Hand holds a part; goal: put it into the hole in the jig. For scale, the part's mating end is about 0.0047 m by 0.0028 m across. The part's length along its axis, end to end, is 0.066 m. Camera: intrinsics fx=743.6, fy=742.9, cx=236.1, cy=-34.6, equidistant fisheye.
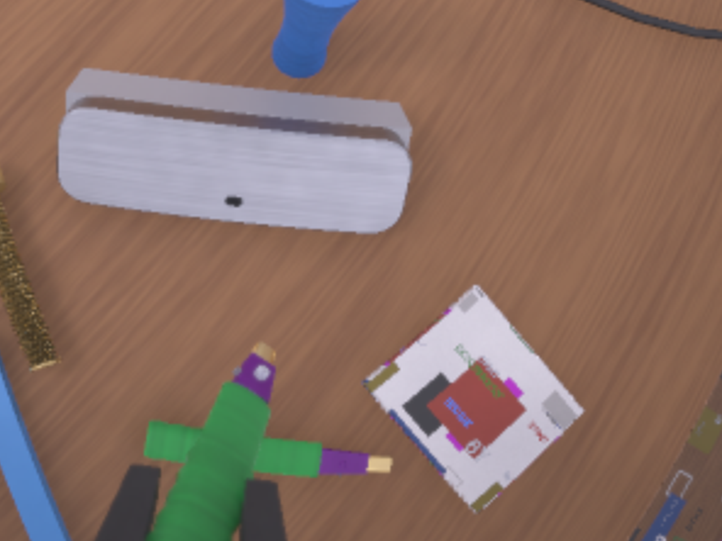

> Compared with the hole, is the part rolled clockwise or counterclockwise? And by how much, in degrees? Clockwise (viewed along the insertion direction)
Unclear from this view: probably between 60 degrees clockwise and 22 degrees clockwise. I'd look again from closer, or from another side.

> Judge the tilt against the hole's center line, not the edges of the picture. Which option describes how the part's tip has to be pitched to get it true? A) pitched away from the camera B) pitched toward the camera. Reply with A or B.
B

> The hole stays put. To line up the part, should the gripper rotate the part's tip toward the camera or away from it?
Rotate the tip 12° toward the camera.

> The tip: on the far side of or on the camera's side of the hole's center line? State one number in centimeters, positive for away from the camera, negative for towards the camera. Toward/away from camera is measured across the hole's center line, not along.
+0.2

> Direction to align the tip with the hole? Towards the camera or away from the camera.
Towards

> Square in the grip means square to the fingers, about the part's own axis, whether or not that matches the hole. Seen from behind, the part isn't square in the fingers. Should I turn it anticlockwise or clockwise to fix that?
anticlockwise

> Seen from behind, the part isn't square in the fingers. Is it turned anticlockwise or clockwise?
clockwise

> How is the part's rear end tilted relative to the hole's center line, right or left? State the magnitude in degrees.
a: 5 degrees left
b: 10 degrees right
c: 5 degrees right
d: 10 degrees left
d

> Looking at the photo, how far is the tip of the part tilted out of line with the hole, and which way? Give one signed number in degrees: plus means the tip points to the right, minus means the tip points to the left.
10°

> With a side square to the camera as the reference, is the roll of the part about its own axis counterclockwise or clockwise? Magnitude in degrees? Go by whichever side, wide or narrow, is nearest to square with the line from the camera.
Can't tell exactly from this view: probably between 29 degrees clockwise and 9 degrees counterclockwise. I'd look again from closer, or from another side.
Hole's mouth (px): [233, 201]
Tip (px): [264, 350]
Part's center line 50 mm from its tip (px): [207, 499]
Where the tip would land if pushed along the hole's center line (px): [263, 208]
